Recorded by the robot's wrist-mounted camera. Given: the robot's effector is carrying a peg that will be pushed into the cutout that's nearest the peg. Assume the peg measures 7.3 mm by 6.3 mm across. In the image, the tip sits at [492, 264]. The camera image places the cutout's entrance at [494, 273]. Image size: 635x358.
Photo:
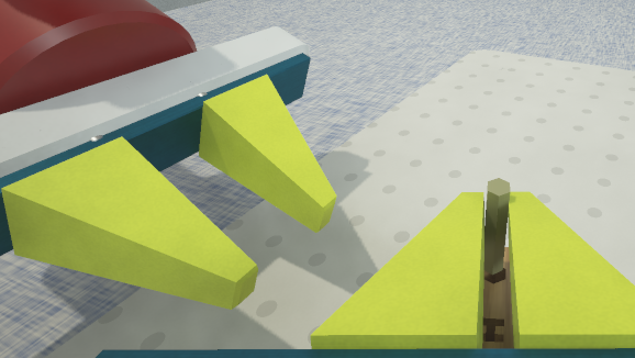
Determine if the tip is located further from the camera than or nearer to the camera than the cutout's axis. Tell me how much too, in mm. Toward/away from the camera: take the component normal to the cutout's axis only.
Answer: Further, 1 mm
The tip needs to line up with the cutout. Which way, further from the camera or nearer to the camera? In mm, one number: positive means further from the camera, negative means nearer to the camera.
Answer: -1
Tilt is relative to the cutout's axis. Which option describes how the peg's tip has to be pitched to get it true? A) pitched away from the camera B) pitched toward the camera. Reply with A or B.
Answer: B
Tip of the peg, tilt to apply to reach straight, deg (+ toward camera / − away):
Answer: 11°
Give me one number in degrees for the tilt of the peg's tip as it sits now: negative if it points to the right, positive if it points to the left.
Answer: +3°
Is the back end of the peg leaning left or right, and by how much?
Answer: Right, 3°
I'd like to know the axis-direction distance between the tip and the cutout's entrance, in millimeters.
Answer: 3 mm
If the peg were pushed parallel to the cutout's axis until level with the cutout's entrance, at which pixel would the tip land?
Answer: [492, 271]
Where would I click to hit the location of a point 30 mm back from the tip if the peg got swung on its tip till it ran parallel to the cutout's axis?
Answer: [492, 177]
